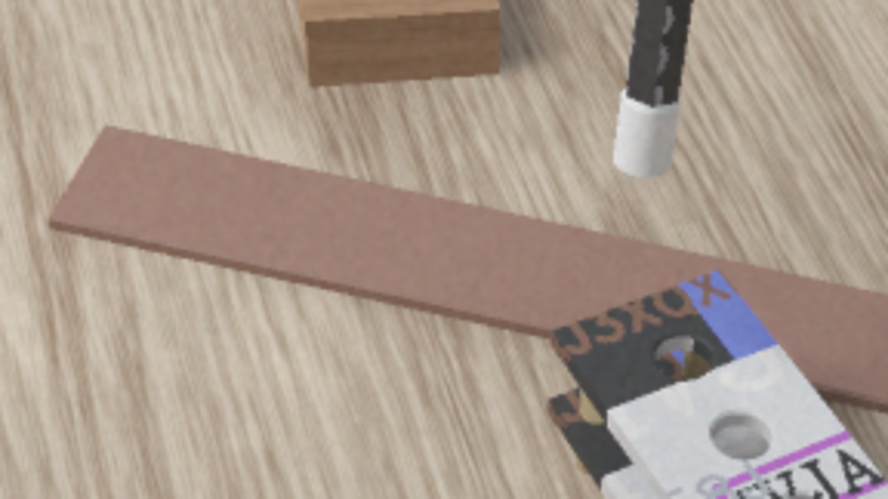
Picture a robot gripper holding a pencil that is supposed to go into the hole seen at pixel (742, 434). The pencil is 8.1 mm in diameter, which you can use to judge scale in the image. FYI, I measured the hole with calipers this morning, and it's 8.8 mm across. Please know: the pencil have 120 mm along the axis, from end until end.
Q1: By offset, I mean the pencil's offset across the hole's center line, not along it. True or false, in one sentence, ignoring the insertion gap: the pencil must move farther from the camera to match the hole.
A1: False, it must not move farther from the camera.
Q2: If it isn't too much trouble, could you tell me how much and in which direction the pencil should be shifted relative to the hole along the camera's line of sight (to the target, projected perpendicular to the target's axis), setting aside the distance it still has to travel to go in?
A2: 17.6 mm toward the camera
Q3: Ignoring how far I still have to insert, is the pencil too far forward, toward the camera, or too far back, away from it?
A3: It's too far back.
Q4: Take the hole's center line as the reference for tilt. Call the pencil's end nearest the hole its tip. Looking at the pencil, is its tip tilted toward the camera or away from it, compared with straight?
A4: toward
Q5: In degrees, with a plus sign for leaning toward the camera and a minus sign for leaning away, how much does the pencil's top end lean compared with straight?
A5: -11°
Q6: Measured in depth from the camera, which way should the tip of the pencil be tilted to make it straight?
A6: Away from the camera
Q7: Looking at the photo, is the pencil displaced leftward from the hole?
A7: Yes
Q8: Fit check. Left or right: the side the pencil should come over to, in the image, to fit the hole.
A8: Right
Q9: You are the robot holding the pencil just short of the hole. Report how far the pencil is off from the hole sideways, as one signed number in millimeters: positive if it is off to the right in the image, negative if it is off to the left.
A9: -18.8 mm
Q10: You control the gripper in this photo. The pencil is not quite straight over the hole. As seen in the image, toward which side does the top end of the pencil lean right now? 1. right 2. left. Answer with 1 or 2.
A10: 1
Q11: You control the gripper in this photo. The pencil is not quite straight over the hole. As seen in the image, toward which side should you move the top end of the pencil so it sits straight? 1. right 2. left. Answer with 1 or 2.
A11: 2
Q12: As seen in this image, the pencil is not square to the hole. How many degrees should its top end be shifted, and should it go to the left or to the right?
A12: 2 degrees, to the left
